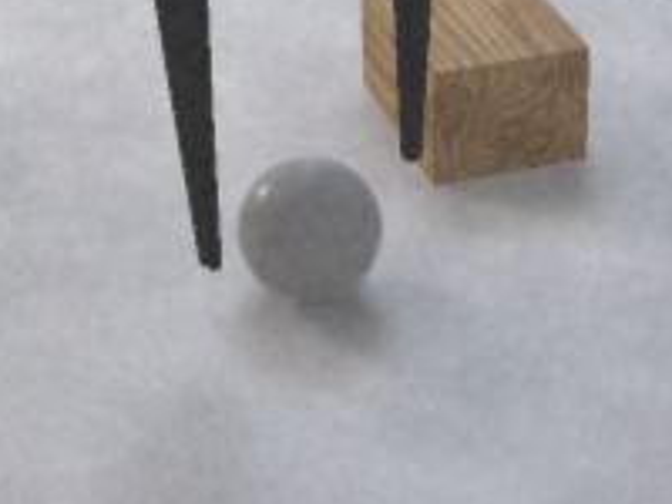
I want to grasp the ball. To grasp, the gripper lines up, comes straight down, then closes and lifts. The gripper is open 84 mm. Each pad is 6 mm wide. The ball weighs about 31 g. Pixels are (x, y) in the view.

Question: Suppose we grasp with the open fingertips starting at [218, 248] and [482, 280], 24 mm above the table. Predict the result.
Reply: A finger catches its edge, and pushes it aside.
